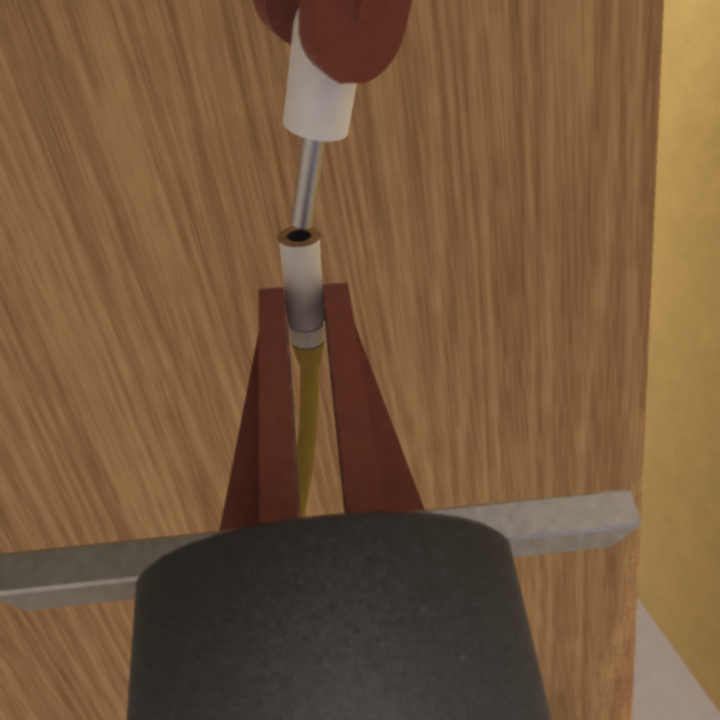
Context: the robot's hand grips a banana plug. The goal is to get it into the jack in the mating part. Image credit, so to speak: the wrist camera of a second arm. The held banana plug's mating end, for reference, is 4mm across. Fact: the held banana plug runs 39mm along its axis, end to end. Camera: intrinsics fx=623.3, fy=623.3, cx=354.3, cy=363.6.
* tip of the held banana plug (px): [301, 225]
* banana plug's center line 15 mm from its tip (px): [313, 145]
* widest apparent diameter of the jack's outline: 25 px
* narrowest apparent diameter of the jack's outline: 12 px
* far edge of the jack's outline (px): [298, 230]
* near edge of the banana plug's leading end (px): [301, 230]
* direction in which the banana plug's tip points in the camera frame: [-0.18, 0.73, 0.66]
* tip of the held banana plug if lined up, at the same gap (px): [297, 222]
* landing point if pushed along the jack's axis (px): [302, 239]
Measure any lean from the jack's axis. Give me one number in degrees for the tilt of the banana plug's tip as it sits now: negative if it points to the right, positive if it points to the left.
+11°
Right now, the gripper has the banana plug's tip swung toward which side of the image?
Left
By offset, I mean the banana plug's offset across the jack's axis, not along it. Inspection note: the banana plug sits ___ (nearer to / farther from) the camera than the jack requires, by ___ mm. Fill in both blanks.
Nearer to, 1.4 mm
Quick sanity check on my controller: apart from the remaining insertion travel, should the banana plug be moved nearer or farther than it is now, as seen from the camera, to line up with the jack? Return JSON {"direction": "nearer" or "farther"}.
{"direction": "farther"}
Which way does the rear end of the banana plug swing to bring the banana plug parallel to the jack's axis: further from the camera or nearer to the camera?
further
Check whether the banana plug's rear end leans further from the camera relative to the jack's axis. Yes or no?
no
